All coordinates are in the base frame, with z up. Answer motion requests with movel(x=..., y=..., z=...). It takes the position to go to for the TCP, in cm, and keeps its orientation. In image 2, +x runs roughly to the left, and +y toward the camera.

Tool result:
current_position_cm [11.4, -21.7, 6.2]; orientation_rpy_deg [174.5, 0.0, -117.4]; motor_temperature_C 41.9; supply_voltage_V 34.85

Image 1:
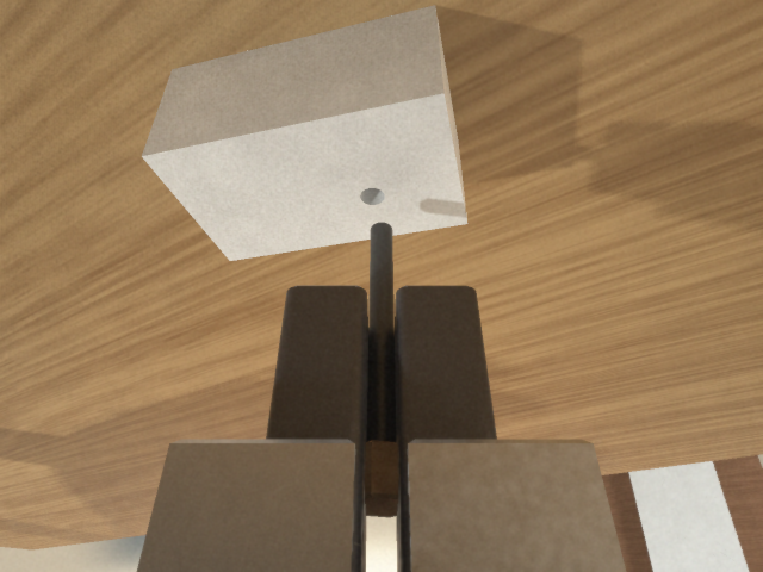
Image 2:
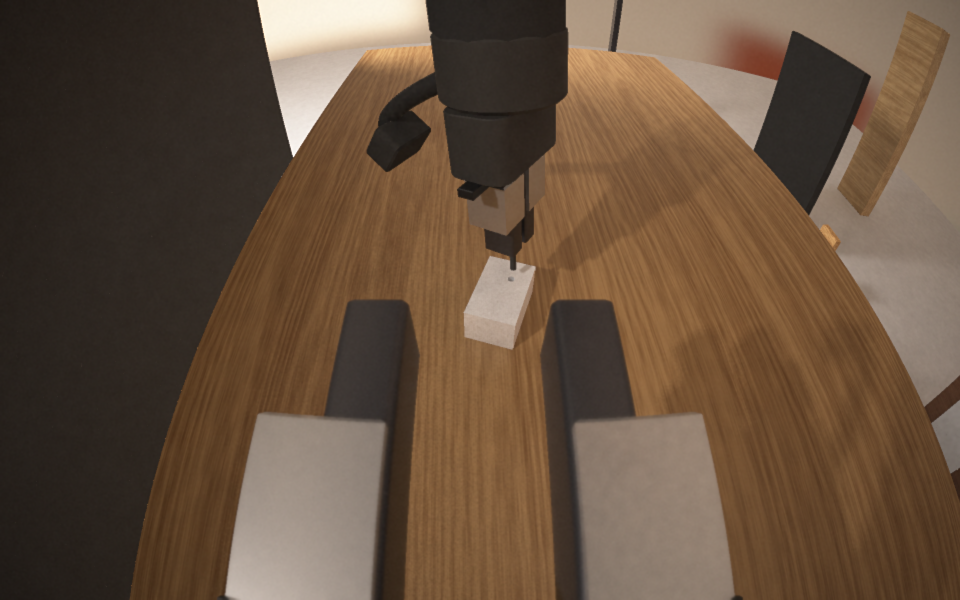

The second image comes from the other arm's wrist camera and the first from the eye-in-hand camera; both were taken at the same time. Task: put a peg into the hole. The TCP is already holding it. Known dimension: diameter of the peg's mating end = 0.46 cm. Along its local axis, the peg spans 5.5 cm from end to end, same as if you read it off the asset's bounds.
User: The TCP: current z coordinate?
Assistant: 6.2
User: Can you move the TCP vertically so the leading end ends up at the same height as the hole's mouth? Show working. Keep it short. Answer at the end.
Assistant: Now at [11.4, -21.7, 6.2]
Move by [0.0, 0.0, -0.9]
x: 11.4 + 0.0 = 11.4
y: -21.7 + 0.0 = -21.7
z: 6.2 - 0.9 = 5.3
Answer: movel(x=11.4, y=-21.7, z=5.3)
